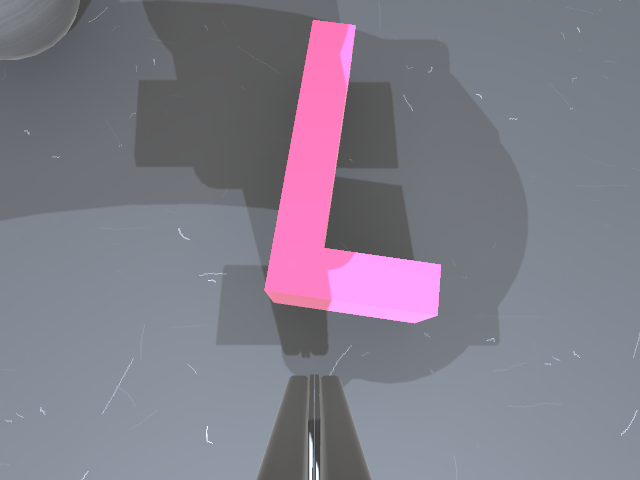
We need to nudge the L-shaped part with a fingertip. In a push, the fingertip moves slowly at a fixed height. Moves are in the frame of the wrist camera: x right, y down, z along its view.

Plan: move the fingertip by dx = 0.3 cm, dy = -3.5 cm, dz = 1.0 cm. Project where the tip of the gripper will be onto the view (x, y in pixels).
(322, 280)

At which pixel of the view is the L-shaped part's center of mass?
(329, 196)

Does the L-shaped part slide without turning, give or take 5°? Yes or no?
Yes

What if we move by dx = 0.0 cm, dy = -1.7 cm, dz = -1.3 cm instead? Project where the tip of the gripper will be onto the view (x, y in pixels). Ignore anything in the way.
(313, 355)

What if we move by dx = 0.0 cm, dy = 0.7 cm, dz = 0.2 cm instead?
(314, 419)
